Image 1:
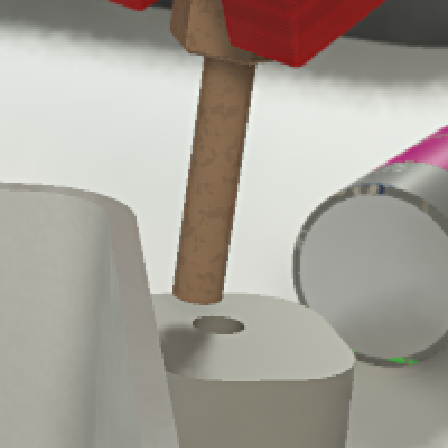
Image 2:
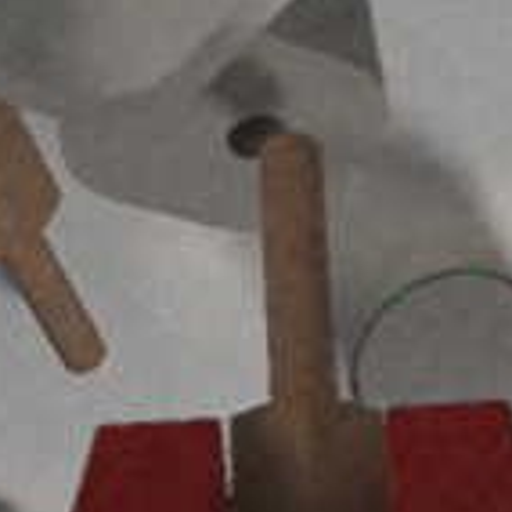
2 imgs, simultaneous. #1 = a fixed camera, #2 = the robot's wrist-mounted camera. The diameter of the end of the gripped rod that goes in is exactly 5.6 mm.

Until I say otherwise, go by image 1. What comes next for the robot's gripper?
Tilt the gripped rod's tail end 3° left and 3° farther from the camera, pivoting on its tip. Shift the gripped rod 2.6 mm right and 0.8 mm closer to the camera. Then guide it straight in.
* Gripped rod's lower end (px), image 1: [197, 294]
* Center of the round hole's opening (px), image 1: [218, 325]
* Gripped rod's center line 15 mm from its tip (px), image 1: [215, 166]
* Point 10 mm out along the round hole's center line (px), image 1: [226, 238]
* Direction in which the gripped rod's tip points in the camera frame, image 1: [-0.11, 0.93, 0.35]
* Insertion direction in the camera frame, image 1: [-0.06, 0.95, 0.30]
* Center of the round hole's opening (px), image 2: [258, 138]
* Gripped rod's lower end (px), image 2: [290, 153]
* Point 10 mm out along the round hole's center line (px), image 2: [271, 229]
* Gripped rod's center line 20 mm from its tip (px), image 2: [301, 345]
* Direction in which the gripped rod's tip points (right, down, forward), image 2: [-0.07, -0.88, 0.46]
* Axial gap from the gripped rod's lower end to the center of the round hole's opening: 3.0 mm
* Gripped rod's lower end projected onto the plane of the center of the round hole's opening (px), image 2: [286, 126]
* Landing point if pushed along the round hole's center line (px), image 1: [195, 320]
